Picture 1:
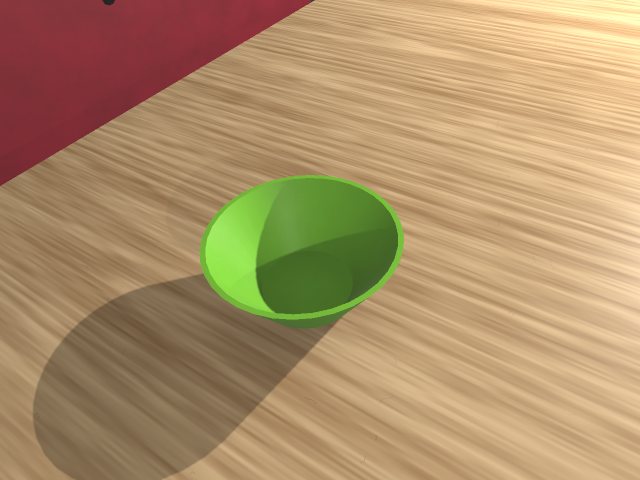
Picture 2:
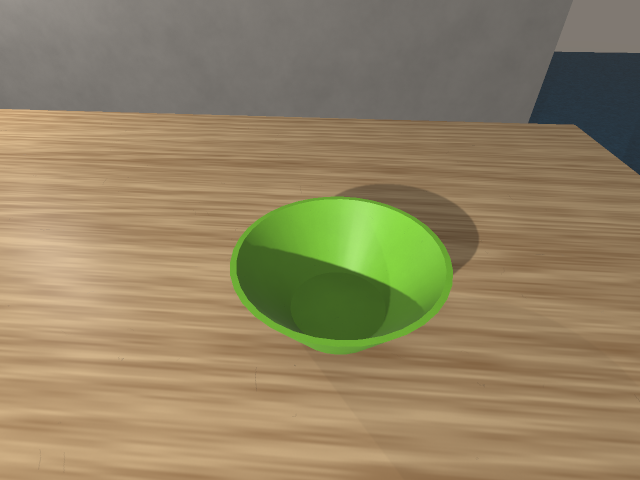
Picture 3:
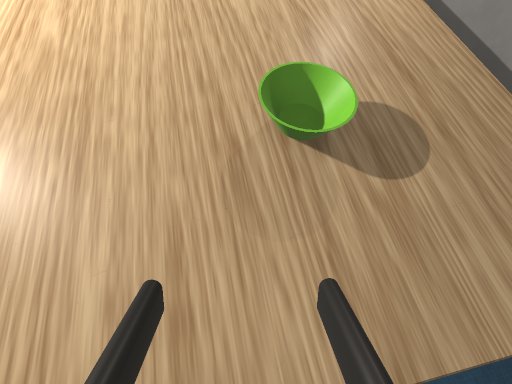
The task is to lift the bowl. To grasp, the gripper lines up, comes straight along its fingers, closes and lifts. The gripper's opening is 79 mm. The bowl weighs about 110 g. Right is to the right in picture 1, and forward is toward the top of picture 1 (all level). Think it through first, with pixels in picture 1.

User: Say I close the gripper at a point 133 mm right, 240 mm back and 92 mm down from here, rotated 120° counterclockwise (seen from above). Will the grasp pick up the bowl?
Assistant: Open fingertips: [262, 243] and [385, 259]
Their height above the table: 42 mm
Way in: a finger hits the bowl at [389, 277].
Answer: No
